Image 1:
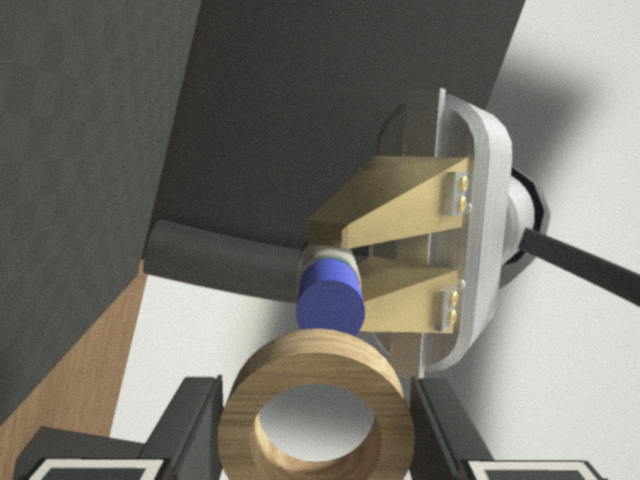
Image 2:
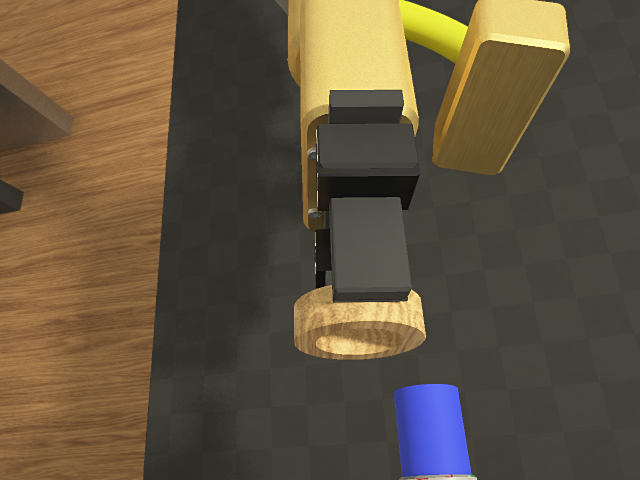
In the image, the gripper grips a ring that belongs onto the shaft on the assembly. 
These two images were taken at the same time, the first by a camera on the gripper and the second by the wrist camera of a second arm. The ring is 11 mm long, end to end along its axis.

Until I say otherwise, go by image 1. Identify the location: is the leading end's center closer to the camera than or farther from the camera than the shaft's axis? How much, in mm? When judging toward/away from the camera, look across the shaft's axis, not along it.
16.1 mm farther
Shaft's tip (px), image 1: x=330, y=313
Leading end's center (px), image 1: x=316, y=410
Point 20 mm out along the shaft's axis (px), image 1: x=333, y=352
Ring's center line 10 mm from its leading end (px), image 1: x=316, y=441
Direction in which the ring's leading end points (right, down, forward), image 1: [-0.01, -0.20, 0.98]
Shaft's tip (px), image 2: x=425, y=390
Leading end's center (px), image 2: x=359, y=342
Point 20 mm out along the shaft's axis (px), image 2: x=416, y=318
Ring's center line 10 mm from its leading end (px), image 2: x=357, y=309
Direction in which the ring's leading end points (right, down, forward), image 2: [0.02, 0.87, -0.49]
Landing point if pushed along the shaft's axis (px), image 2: x=362, y=394
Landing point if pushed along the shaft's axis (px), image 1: x=317, y=375
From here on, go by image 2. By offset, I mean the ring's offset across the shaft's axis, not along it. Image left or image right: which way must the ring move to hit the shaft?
Image right
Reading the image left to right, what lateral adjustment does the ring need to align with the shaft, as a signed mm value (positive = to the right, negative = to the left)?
+16.5 mm
